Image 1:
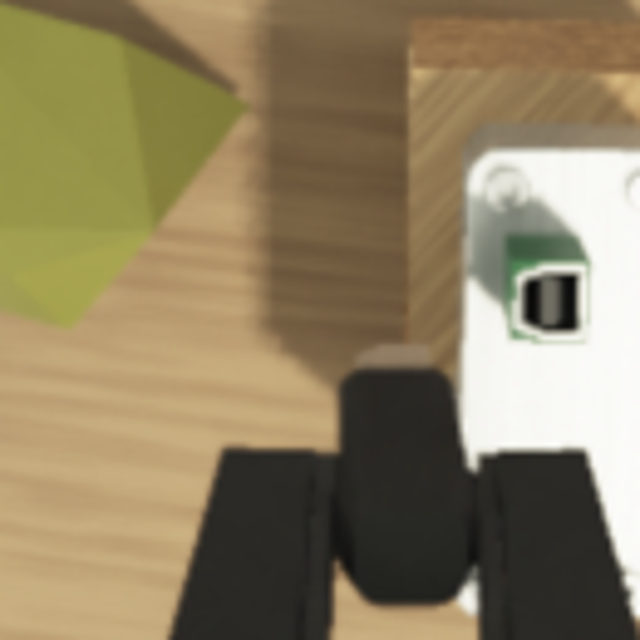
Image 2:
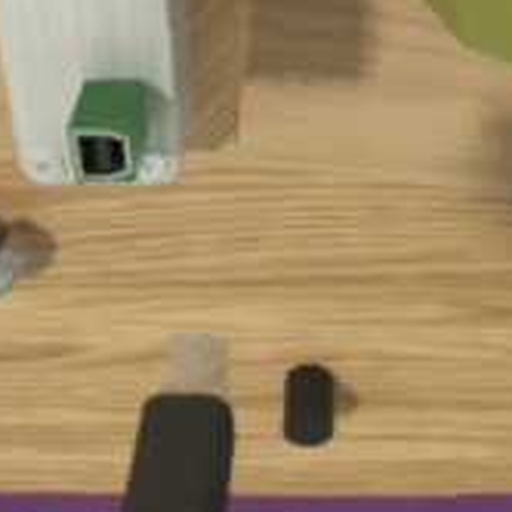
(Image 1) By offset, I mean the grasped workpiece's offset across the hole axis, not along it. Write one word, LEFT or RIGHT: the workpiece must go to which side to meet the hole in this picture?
RIGHT

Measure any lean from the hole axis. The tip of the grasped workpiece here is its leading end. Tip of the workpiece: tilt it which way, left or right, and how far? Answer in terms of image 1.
2.2° to the right

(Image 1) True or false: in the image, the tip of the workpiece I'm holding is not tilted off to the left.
False

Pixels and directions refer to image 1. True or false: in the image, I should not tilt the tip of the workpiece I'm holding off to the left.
True

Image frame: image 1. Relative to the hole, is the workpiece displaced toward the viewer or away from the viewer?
Toward the viewer

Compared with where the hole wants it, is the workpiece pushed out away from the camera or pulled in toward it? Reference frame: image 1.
Pulled in

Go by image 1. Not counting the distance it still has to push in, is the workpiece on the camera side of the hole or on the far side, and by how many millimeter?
On the camera side, 6 mm.
